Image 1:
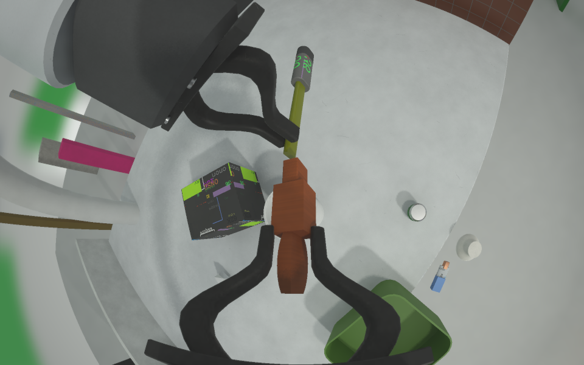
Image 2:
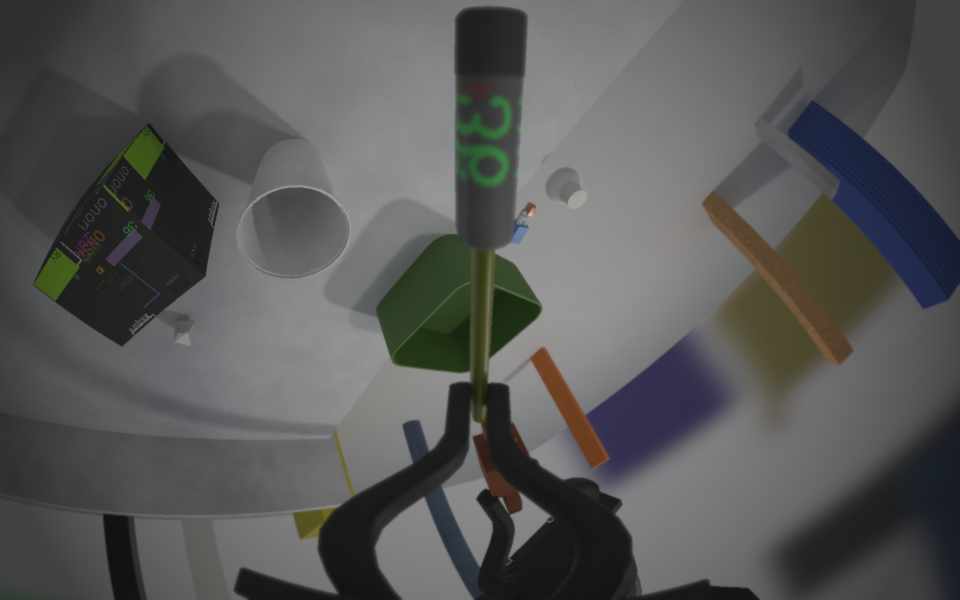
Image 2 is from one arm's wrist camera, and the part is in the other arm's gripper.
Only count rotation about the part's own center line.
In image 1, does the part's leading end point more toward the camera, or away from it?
Away
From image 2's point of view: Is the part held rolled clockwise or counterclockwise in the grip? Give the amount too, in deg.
Clockwise, 25°
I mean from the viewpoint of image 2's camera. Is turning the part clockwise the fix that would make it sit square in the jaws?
No
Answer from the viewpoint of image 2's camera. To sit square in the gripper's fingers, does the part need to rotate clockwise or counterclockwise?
Counterclockwise
